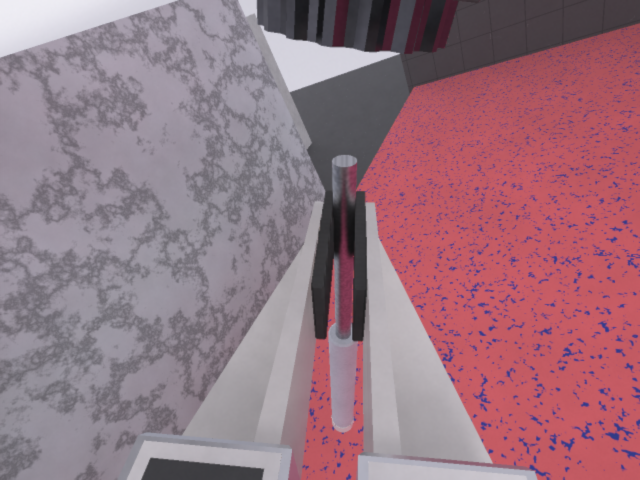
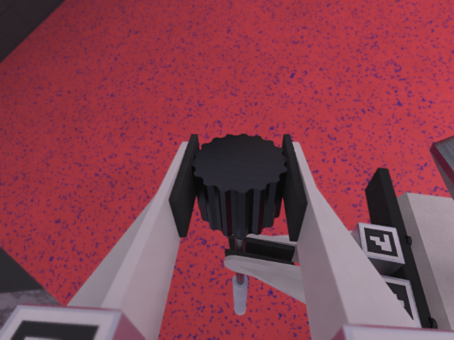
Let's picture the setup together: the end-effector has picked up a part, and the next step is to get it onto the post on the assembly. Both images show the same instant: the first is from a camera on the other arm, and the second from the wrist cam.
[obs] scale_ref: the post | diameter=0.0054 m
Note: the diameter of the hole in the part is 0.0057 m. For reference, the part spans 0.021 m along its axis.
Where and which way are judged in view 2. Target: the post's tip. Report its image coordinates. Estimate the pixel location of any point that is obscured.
[240, 234]
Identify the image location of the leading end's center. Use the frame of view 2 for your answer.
[239, 203]
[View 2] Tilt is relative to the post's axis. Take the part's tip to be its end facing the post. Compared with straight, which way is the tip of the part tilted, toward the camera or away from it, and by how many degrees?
Toward the camera, 8°
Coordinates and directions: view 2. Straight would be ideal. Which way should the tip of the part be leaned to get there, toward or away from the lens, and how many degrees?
Away from the lens, 8°
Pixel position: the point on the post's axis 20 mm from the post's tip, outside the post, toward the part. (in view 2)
[240, 210]
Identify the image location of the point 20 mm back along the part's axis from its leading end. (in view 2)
[239, 162]
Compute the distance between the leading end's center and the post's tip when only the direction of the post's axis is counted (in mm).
24 mm
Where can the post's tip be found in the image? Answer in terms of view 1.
[344, 160]
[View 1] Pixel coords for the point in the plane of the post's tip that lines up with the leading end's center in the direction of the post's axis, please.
[349, 159]
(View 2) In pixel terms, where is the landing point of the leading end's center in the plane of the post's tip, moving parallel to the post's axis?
[239, 232]
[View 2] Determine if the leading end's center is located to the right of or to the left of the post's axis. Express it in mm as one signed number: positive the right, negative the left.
0
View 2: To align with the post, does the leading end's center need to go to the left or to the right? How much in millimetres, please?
0 mm
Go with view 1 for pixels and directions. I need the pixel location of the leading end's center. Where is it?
[351, 31]
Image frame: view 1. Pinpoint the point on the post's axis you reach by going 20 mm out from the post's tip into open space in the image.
[345, 57]
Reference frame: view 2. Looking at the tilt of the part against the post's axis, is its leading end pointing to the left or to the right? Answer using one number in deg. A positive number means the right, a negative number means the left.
0
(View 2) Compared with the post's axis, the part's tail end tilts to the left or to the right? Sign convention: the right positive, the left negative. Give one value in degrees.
0
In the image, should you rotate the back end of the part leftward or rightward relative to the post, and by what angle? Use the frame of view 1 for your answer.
Leftward, 8°
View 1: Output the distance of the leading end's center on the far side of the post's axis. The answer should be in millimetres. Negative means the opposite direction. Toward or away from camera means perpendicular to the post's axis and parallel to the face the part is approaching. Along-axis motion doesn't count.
1
